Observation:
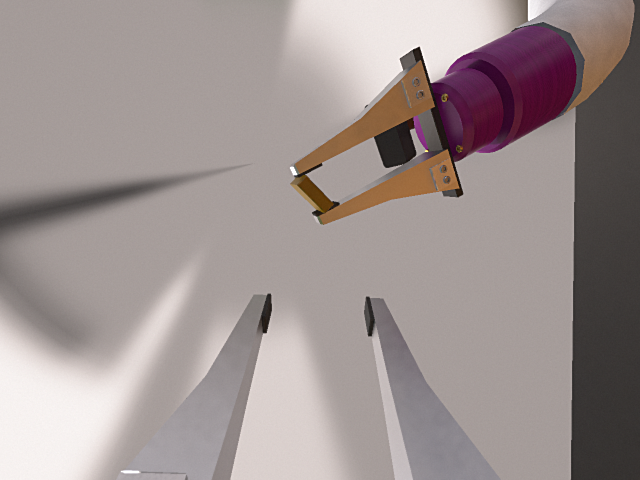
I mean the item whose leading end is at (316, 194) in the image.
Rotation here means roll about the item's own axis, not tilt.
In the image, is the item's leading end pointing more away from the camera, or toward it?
toward

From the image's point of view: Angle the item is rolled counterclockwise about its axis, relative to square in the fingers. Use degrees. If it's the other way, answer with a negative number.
20

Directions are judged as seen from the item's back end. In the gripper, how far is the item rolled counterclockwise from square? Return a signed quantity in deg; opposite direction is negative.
-20
